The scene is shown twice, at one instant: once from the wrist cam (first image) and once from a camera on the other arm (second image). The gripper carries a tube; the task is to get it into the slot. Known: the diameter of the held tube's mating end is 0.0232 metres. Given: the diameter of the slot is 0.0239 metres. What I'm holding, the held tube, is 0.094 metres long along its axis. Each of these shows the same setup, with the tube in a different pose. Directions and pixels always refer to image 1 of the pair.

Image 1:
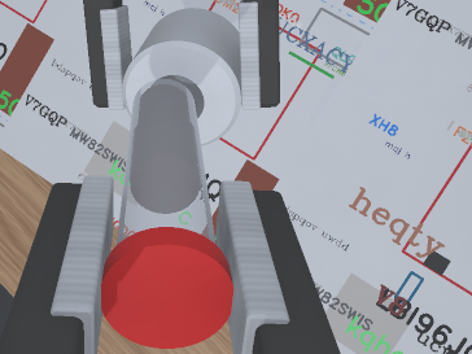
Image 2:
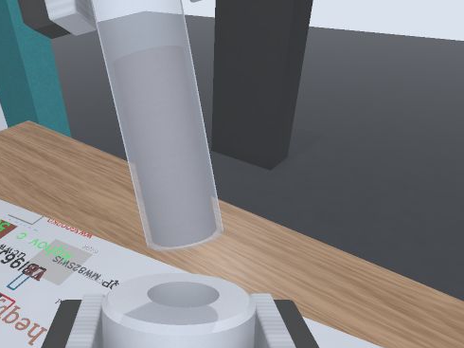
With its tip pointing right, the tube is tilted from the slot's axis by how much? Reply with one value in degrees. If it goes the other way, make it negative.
-10
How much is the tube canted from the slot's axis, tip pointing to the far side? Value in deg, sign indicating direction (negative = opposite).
7
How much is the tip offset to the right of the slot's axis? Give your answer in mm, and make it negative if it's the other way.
-3.5
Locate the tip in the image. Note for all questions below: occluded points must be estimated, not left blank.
(163, 106)

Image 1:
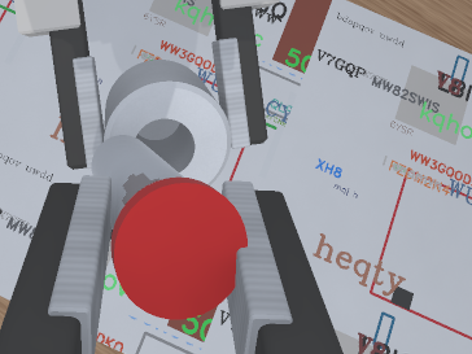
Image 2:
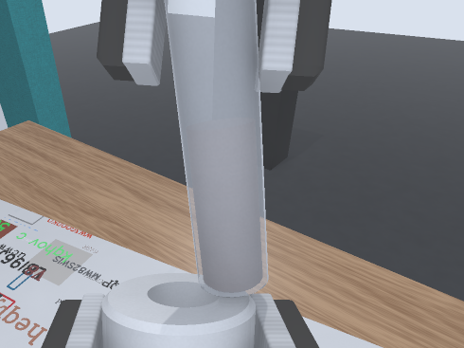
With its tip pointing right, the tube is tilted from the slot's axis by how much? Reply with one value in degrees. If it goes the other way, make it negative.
-8
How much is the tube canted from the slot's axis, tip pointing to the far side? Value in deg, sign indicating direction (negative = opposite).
11
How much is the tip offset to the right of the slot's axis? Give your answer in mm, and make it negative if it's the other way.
-17.0
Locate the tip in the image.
(121, 165)

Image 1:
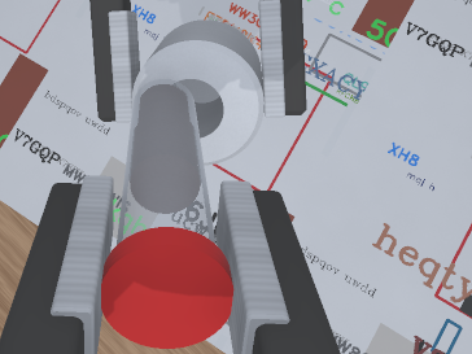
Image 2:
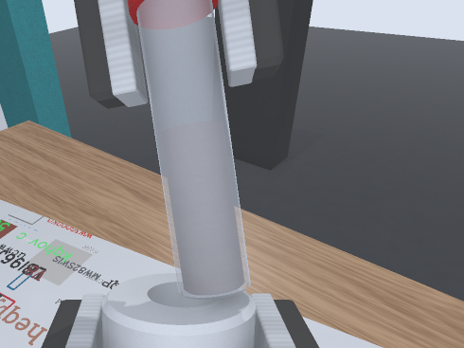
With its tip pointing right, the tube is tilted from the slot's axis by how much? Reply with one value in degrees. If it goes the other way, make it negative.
-10
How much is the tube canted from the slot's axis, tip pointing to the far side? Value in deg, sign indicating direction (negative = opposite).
-2
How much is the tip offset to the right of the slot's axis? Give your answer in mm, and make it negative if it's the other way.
-10.1
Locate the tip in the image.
(163, 106)

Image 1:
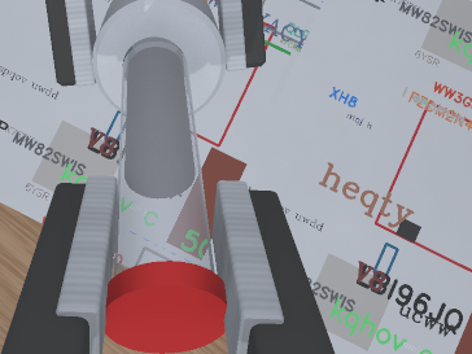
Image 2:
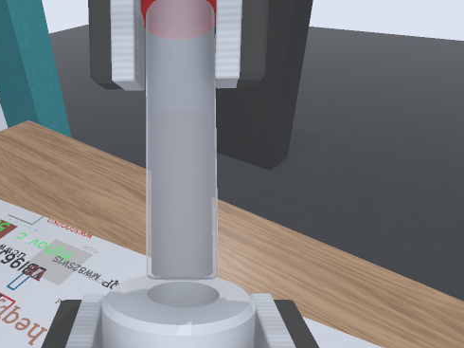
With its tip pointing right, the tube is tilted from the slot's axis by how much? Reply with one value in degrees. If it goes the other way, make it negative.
-2
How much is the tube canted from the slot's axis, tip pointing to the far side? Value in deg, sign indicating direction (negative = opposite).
-15
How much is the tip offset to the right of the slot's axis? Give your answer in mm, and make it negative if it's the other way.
0.2
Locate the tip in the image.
(155, 67)

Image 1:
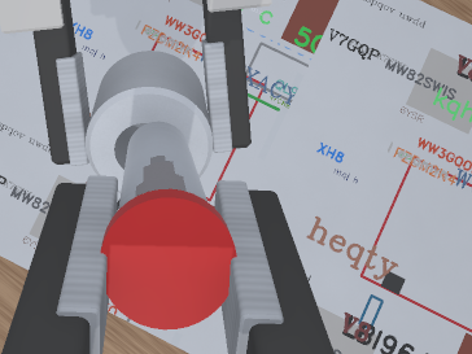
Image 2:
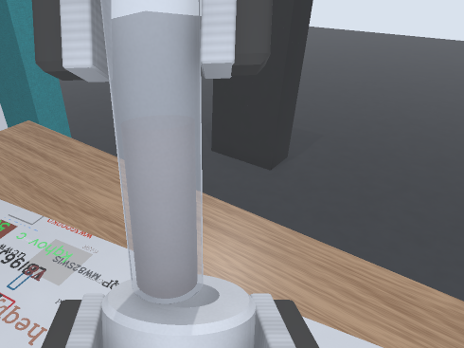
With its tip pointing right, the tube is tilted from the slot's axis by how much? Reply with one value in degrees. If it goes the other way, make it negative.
-1
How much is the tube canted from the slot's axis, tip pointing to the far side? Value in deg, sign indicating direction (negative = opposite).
16
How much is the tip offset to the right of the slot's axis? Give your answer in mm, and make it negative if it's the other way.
5.0
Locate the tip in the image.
(157, 150)

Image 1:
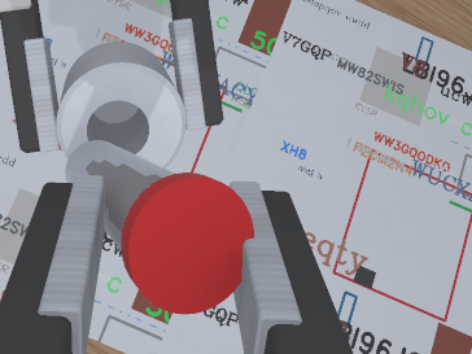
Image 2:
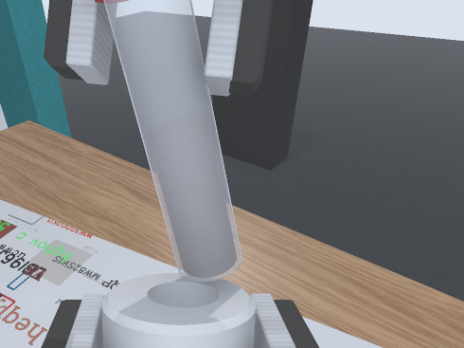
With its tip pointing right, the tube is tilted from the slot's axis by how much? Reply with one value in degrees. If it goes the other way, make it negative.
-13
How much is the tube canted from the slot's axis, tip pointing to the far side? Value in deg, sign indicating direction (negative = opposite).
14
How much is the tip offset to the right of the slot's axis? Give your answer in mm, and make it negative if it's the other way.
-9.2
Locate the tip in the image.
(95, 170)
